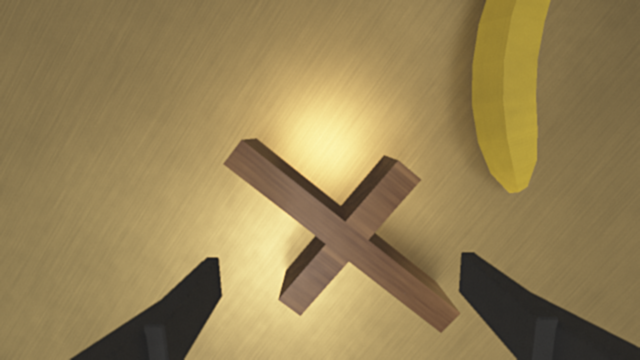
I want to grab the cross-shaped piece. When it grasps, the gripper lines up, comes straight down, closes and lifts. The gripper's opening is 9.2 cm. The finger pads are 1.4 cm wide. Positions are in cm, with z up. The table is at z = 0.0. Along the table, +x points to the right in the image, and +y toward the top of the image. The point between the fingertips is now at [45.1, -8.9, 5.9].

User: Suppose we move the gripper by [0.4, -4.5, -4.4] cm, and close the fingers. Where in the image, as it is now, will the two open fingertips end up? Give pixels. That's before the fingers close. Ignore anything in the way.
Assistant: [260, 310] and [422, 307]

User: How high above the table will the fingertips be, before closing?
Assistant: 1.5 cm

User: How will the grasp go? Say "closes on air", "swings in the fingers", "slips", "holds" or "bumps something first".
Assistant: bumps something first

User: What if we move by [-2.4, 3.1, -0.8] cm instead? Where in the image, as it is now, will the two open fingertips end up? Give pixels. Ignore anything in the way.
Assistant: [164, 193] and [395, 188]

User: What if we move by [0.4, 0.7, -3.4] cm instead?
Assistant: [251, 230] and [436, 226]
